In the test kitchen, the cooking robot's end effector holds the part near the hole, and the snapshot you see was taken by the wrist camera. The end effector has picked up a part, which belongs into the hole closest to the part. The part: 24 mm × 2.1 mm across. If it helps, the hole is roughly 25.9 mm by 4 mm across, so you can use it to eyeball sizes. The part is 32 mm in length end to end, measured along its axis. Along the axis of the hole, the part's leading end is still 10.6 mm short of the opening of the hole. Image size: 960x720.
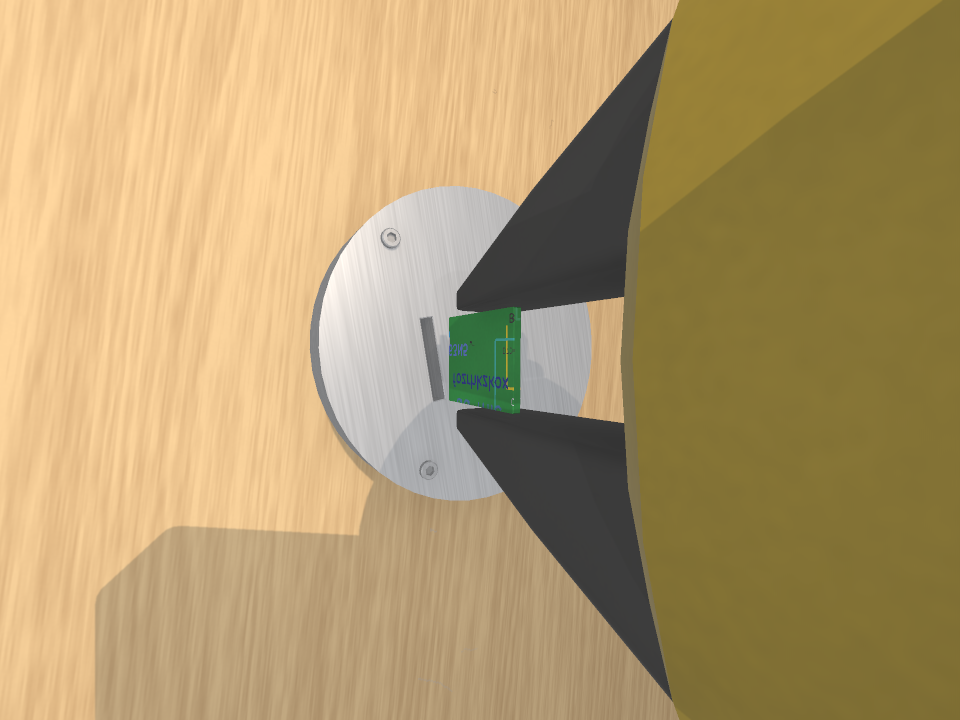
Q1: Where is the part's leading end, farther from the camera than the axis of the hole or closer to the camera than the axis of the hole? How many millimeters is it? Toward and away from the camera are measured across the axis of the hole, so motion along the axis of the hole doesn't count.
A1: farther, 1.1 mm
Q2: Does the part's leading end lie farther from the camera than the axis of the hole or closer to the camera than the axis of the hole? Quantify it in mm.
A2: farther, 1.1 mm
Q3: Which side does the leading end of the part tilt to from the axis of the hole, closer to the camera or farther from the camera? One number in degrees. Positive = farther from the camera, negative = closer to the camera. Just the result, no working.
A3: 0
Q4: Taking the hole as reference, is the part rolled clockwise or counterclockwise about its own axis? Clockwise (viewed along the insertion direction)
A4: clockwise
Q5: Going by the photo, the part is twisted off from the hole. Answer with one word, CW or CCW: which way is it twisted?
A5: CW
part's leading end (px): x=451, y=358
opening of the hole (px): x=433, y=359
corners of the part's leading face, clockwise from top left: x=448, y=317, x=455, y=317, x=454, y=400, x=448, y=400
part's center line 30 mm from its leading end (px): x=512, y=360
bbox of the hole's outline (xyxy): [420, 317, 445, 401]
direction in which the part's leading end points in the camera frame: [-0.52, -0.01, 0.86]
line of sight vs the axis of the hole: 25°
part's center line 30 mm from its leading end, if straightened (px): x=512, y=358
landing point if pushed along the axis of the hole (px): x=436, y=359
